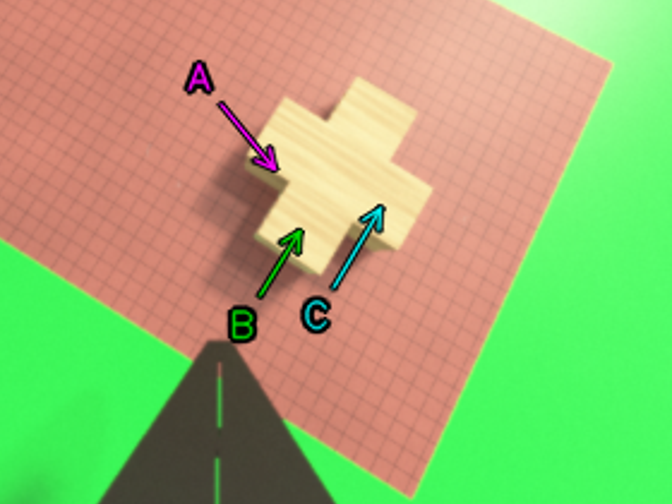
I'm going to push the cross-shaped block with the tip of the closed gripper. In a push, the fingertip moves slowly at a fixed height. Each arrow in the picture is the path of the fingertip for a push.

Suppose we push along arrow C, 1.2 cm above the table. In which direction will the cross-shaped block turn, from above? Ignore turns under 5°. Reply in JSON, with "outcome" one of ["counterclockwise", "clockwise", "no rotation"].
{"outcome": "counterclockwise"}
